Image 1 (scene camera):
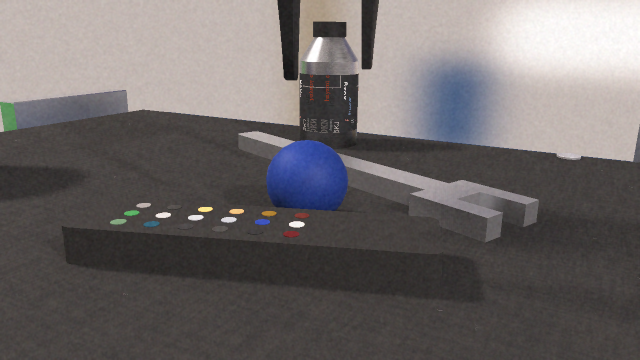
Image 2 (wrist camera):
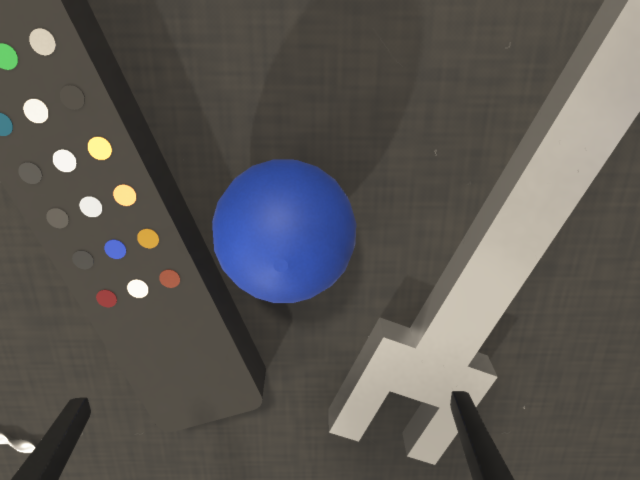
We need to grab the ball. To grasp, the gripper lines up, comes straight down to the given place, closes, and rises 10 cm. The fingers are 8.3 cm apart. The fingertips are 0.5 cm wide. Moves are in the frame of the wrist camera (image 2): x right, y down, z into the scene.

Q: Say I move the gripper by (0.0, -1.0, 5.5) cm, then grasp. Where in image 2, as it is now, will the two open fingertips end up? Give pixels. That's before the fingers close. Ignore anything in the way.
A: (160, 325) and (409, 320)

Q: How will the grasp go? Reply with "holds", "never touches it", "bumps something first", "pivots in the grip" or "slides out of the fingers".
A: never touches it
